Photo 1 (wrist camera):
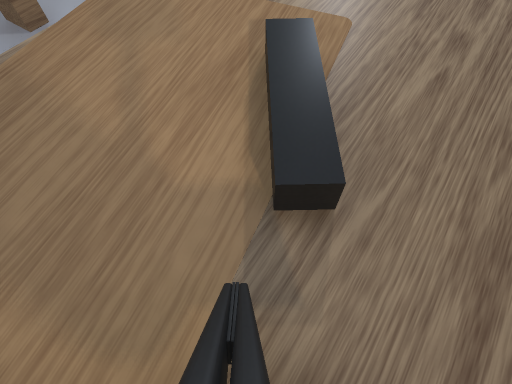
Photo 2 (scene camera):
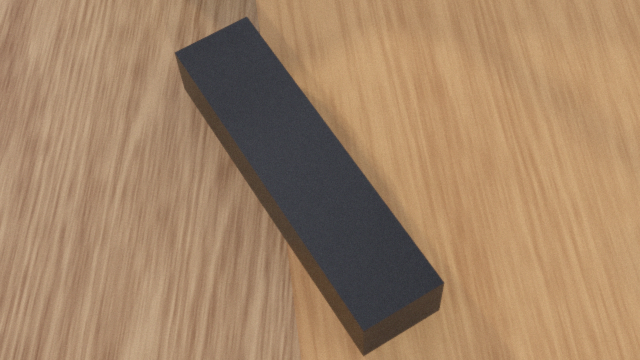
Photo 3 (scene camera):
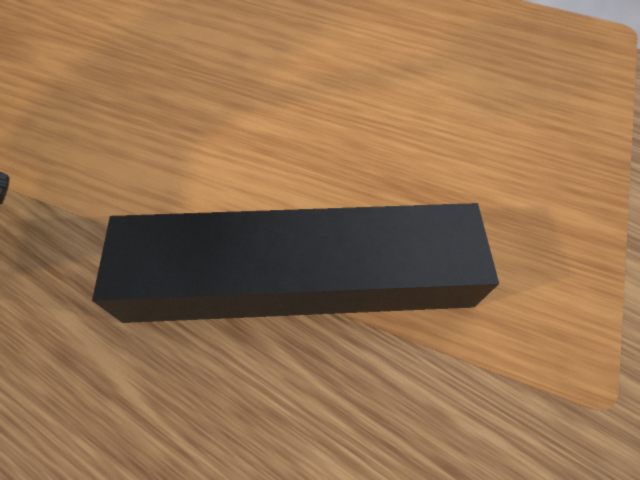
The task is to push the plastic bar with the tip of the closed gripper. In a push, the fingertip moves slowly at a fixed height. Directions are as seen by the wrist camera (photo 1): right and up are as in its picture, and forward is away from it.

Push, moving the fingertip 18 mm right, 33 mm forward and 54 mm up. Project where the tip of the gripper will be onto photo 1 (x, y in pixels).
(273, 172)

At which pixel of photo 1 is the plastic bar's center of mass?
(295, 101)

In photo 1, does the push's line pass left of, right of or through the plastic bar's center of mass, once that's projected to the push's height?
Through it

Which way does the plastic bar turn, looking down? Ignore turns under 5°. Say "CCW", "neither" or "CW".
neither

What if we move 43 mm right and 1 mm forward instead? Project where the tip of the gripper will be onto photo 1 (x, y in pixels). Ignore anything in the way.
(334, 291)
